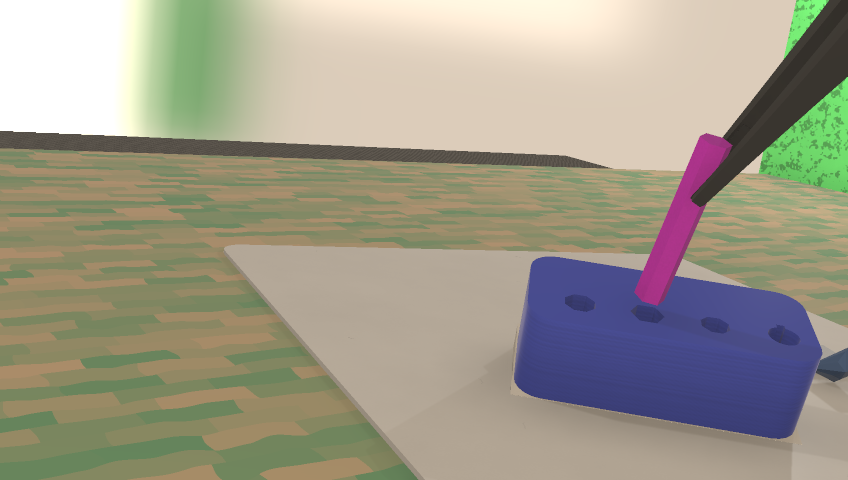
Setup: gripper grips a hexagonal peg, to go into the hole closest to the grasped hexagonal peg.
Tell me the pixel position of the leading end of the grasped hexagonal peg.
[648, 296]
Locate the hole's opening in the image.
[647, 313]
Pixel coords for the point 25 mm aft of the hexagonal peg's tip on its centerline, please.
[671, 244]
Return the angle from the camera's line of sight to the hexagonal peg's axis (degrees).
62°
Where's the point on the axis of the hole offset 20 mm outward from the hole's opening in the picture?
[658, 271]
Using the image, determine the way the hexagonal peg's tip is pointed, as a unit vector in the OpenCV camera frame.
[-0.23, 0.84, 0.48]
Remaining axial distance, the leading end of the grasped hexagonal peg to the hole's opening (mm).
7.4 mm
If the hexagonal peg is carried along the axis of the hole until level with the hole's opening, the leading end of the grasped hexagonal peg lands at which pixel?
[645, 311]
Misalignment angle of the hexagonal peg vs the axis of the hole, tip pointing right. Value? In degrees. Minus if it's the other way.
-8
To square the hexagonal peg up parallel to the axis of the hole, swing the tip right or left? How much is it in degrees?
right, 8°
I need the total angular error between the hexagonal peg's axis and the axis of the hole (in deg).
8°
